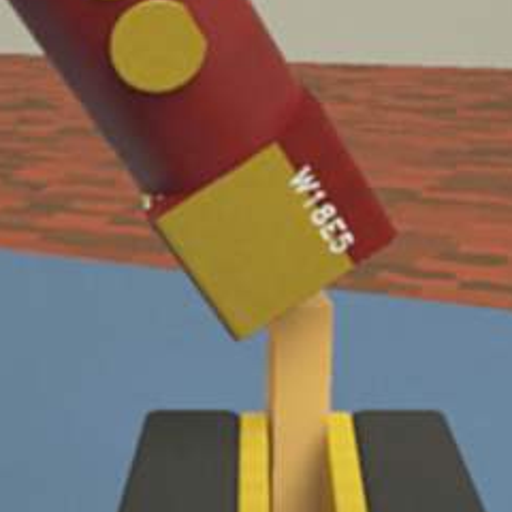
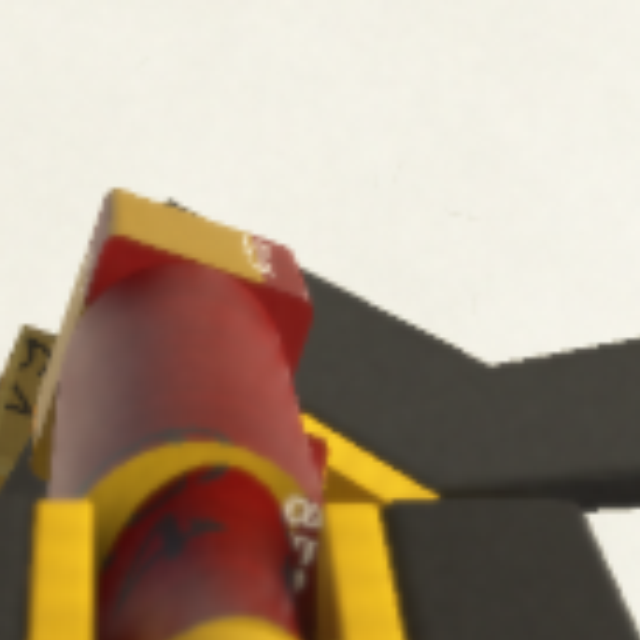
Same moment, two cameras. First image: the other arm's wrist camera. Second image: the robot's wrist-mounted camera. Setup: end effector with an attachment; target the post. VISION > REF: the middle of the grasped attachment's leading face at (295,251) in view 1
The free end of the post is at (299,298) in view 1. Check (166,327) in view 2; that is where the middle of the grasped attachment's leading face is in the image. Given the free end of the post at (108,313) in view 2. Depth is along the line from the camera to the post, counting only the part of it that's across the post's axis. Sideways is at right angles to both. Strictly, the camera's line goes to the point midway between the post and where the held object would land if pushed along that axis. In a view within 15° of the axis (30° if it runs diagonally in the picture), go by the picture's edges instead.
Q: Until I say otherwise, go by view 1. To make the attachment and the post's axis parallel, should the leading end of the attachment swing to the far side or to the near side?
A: Near side

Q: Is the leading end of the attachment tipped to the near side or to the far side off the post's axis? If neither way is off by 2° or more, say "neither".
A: Far side

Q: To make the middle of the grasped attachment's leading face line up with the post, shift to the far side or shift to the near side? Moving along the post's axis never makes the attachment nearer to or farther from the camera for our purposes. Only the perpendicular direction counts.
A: Far side

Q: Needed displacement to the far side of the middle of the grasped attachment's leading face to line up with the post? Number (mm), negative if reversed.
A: 3.7

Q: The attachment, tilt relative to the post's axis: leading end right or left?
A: Right

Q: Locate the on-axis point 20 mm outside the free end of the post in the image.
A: (304,80)

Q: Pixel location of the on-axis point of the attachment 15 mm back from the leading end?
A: (203,109)

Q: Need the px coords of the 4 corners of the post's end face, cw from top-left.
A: (266,293), (321,286), (332,304), (276,311)

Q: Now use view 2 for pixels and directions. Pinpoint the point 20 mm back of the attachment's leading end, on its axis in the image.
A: (175,429)

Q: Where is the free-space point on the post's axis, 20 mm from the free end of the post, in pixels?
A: (155,228)

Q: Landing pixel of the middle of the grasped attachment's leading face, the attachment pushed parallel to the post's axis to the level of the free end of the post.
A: (150,351)

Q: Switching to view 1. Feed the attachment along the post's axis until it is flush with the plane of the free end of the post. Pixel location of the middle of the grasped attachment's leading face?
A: (294,322)

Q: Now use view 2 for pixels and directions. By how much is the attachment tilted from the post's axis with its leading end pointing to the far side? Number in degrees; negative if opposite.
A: 29

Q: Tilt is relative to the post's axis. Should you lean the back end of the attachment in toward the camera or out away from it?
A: away
